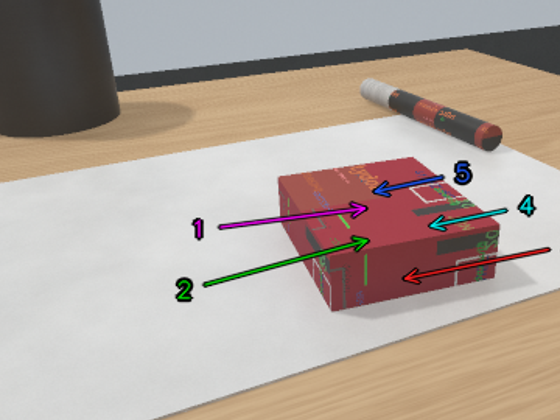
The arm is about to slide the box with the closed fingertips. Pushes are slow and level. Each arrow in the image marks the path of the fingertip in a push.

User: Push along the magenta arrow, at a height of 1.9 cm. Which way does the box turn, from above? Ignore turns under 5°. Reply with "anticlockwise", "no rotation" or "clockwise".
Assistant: no rotation
